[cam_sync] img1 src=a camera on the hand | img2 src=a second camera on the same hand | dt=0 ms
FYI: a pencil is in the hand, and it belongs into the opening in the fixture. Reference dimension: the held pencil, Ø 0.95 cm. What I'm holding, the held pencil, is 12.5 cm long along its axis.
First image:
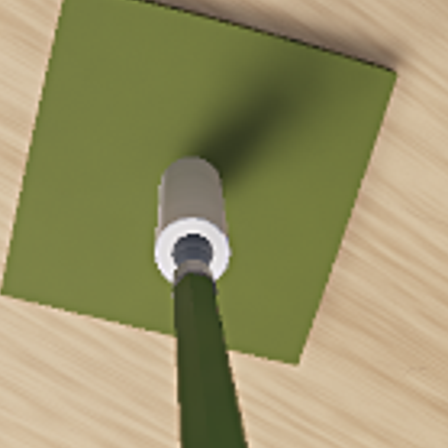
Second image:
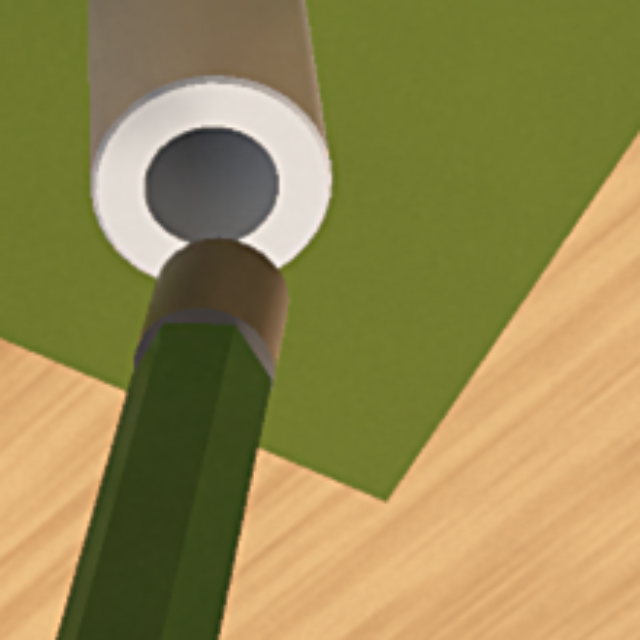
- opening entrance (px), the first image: [192, 253]
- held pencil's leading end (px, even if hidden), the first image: [193, 279]
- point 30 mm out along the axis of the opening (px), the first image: [194, 306]
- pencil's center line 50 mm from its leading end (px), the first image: [202, 349]
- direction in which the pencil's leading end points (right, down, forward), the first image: [-0.02, -0.27, 0.96]
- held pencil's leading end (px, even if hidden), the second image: [222, 292]
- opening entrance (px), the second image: [211, 186]
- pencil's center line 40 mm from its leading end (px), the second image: [146, 602]
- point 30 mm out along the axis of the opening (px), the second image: [229, 406]
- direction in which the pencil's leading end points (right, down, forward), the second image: [0.16, -0.52, 0.84]
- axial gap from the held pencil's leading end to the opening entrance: 1.51 cm
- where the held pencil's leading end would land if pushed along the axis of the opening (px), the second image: [213, 188]
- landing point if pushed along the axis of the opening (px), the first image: [192, 254]

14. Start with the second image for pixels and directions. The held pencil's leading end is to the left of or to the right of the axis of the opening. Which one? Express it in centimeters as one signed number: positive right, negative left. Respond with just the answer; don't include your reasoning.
0.02

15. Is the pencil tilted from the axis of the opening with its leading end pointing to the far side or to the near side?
far side

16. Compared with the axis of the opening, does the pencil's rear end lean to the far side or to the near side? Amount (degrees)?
near side, 4 degrees
